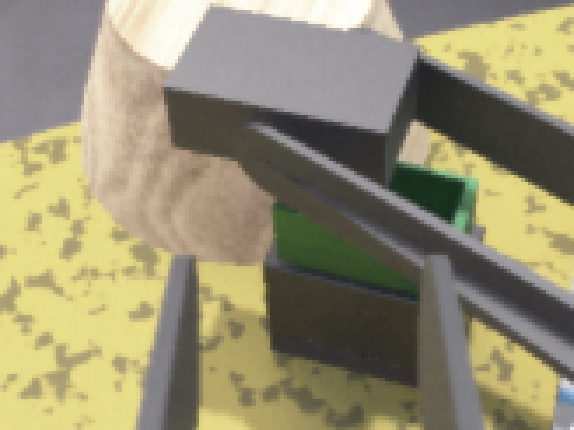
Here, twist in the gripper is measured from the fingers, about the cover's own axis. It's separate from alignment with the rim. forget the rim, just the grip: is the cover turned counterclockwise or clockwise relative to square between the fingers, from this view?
counterclockwise
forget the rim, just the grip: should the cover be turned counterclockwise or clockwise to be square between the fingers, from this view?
clockwise
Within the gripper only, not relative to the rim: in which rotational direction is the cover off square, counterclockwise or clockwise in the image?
Counterclockwise
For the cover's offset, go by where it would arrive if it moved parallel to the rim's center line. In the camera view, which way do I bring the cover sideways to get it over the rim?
To the right
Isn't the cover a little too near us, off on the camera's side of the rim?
No
